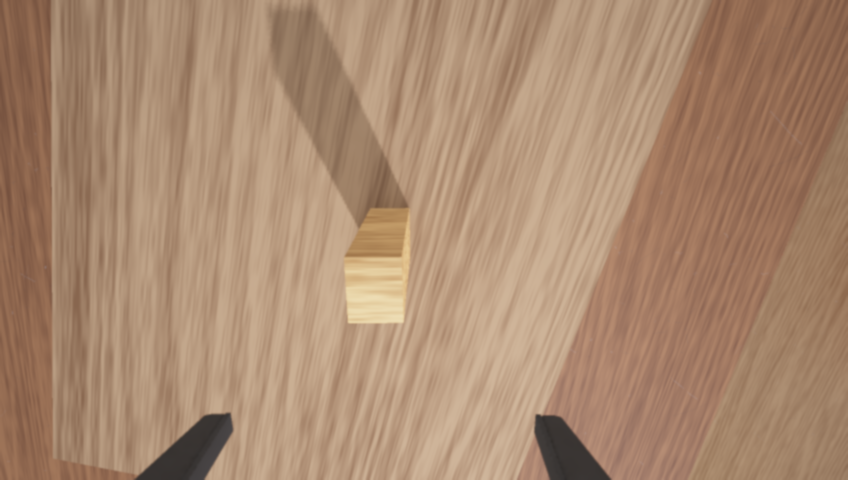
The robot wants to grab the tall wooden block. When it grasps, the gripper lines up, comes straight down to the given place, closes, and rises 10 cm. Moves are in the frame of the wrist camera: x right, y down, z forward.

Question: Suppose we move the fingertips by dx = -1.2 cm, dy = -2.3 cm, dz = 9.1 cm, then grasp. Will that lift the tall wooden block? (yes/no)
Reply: no
